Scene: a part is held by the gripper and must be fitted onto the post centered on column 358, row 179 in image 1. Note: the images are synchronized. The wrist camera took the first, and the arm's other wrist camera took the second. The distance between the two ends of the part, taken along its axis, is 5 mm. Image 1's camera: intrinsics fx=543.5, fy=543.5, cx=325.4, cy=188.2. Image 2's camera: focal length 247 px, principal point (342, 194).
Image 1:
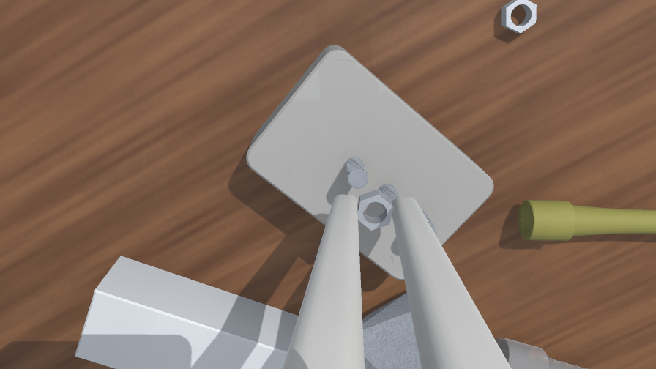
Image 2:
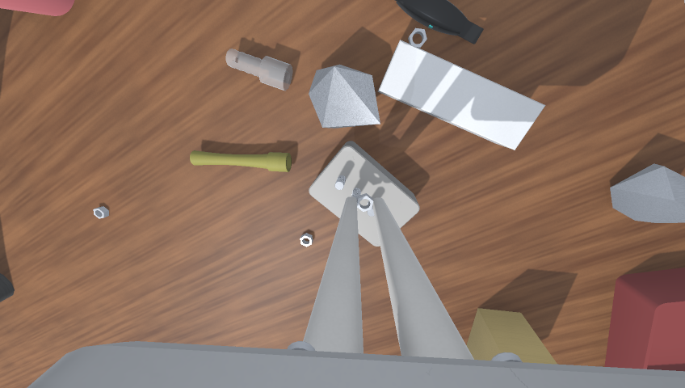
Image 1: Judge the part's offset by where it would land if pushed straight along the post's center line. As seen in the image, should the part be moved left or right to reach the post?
Left
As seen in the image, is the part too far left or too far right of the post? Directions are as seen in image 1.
Too far right
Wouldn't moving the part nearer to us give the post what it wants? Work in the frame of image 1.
Yes
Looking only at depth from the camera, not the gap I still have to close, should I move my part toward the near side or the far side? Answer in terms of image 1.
Toward the near side.
